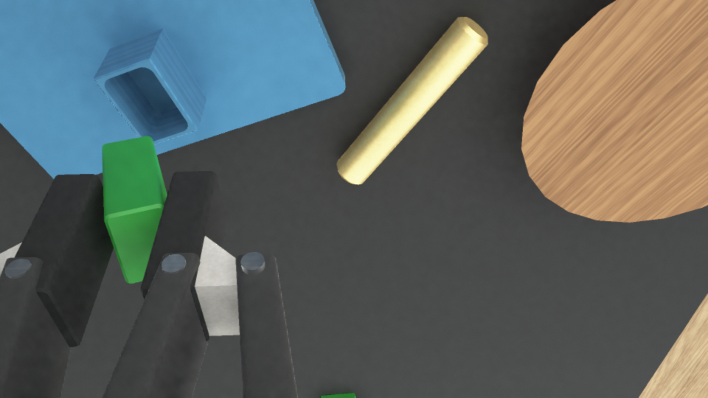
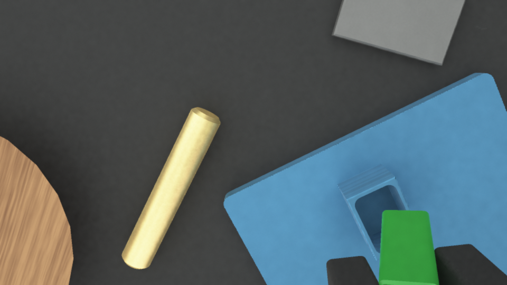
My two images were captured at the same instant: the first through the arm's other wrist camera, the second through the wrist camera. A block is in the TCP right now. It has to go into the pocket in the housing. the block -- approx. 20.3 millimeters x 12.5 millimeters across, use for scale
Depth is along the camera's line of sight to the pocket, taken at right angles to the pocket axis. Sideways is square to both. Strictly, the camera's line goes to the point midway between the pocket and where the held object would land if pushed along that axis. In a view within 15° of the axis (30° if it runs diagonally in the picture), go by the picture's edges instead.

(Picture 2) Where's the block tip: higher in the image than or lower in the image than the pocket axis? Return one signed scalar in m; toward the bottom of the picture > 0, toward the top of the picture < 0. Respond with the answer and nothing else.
-0.0041
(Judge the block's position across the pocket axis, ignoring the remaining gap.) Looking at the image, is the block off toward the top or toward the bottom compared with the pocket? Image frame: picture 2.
It's off toward the top of the image.
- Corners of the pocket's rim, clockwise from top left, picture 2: (352, 201), (393, 182), (419, 238), (378, 256)
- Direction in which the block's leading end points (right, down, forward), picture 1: [-0.34, -0.55, 0.76]
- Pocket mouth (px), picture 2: (385, 220)
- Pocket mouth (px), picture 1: (147, 106)
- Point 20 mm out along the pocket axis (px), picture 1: (130, 148)
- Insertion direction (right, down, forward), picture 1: [-0.03, -0.68, 0.73]
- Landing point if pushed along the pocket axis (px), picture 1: (155, 118)
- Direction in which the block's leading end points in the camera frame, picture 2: [0.31, -0.35, 0.89]
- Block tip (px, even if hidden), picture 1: (135, 171)
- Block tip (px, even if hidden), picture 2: (406, 240)
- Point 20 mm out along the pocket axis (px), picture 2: (405, 245)
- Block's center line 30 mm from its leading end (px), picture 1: (143, 239)
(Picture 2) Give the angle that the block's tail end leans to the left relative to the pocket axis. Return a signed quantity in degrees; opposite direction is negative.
17
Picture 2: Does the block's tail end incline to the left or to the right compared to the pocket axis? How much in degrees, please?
Left, 17 degrees
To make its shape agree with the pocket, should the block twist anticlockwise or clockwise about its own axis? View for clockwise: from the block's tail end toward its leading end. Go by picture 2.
Anticlockwise
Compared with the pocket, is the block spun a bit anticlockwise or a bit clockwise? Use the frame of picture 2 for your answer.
clockwise
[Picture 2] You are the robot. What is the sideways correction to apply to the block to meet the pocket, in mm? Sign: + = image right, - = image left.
+1.9 mm
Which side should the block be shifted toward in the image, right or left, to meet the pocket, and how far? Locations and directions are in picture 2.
Right, 1.9 mm
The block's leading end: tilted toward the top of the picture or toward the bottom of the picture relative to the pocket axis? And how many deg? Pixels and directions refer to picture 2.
Up, 9 degrees
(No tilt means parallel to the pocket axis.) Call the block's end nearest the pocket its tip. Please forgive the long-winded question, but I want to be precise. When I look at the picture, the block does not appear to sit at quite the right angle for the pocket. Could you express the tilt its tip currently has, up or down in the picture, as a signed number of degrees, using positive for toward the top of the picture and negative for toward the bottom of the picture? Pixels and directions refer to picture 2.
+9°
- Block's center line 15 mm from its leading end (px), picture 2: (407, 272)
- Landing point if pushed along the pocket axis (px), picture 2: (381, 209)
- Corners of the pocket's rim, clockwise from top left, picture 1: (100, 82), (148, 64), (191, 128), (146, 143)
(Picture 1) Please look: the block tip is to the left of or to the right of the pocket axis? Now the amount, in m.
Right, 0.0033 m
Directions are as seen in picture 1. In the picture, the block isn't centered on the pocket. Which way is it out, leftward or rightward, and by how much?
Rightward, 3.3 mm
